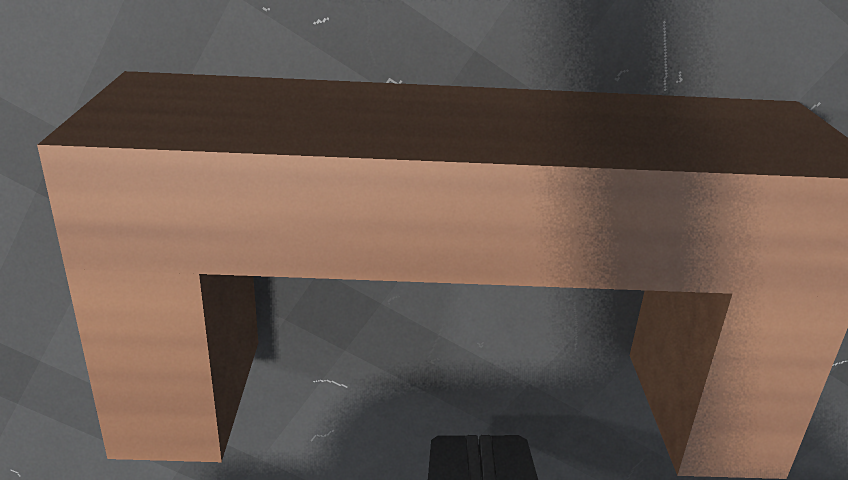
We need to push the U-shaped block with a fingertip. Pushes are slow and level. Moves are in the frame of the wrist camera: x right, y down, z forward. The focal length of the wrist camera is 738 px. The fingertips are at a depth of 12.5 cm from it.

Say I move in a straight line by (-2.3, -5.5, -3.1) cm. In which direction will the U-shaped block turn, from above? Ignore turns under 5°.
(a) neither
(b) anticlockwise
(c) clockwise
c

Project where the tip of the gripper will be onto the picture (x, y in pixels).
(316, 80)

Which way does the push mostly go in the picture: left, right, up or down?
up

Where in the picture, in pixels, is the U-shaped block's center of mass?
(462, 238)
